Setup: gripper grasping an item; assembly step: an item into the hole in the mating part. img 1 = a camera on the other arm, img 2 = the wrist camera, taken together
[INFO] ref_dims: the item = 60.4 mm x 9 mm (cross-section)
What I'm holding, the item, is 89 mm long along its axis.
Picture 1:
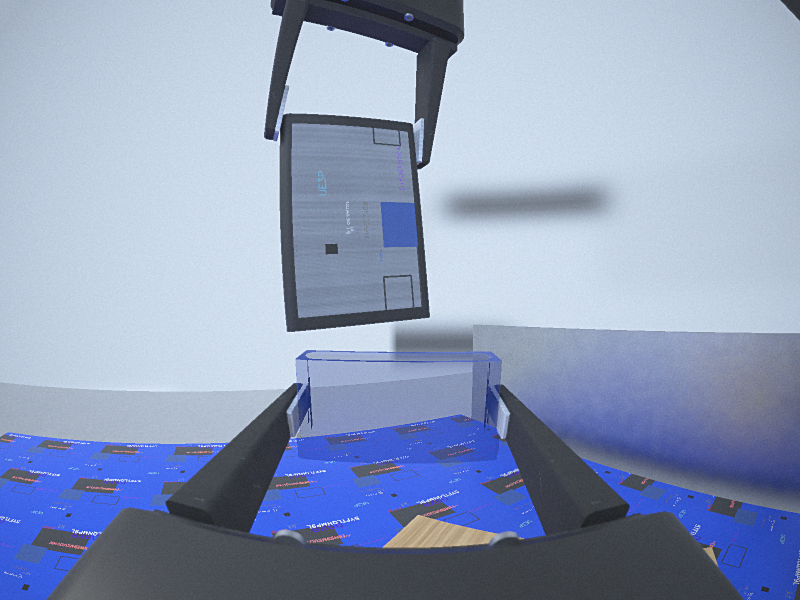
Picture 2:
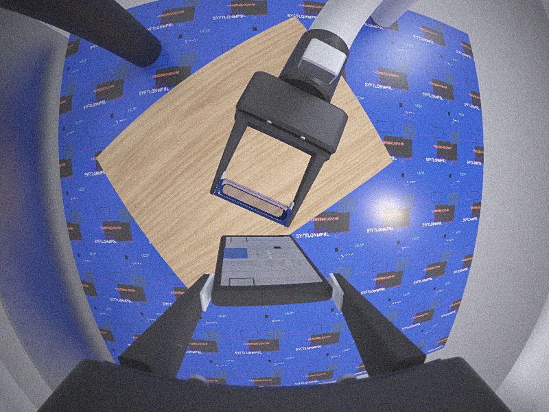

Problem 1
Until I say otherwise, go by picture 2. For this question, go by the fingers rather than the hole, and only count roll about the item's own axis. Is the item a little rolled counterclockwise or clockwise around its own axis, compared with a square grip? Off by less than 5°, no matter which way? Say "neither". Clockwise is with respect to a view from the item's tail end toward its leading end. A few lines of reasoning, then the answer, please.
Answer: Across its leading end, its midline runs from [220, 240] to [293, 239]
Square in the fingers, that would run from [220, 241] to [293, 238]
So it's rolled about 2° clockwise
Answer: neither
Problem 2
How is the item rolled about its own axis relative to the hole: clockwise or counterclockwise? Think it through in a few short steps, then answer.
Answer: Across its leading end, its midline runs from [220, 240] to [293, 239]
Matched to the hole, that would run from [223, 226] to [289, 252]
So it's rolled about 23° counterclockwise
Answer: Counterclockwise
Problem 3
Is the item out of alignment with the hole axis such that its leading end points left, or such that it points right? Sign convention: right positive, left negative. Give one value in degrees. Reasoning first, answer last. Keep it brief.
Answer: Leading end at [257, 240]
50 mm back along its center line: [264, 265]
If it were straight, that would be at [260, 259]
The difference has a component of 4.4 px right
At about 1.61 px/mm, that's 4.4 / 1.61 = 2.7 mm
Its tail end leans asin(2.7 / 50) = 3° that way, so its leading end points left
Answer: -3
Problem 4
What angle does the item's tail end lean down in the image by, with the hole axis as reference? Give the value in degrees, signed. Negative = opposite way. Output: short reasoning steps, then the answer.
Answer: Leading end at [257, 240]
50 mm back along its center line: [264, 265]
If it were straight, that would be at [260, 259]
The difference has a component of 6.5 px down in the image
At about 1.51 px/mm, that's 6.5 / 1.51 = 4.3 mm
Its tail end leans asin(4.3 / 50) = 5° that way, so its leading end points up in the image
Answer: +5
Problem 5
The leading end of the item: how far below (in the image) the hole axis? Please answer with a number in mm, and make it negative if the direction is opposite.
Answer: +30.4
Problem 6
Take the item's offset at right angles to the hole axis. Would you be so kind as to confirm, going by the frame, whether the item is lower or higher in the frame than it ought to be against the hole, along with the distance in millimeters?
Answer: Lower, 30.4 mm
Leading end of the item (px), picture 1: [361, 324]
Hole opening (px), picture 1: [398, 356]
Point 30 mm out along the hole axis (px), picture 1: [399, 265]
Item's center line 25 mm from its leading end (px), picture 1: [356, 262]
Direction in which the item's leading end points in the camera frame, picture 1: [0.08, 1.00, 0.01]
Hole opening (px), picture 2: [253, 202]
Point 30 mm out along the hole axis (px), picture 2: [254, 206]
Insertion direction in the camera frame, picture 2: [-0.11, -0.09, 0.99]
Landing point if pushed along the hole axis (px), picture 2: [257, 238]
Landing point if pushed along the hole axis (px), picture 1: [361, 341]
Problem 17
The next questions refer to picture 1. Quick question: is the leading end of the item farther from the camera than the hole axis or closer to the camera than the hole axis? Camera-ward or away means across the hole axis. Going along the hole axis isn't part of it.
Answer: Farther
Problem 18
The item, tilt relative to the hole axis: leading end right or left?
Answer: Right
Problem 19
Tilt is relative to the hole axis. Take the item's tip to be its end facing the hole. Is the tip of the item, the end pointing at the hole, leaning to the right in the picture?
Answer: Yes
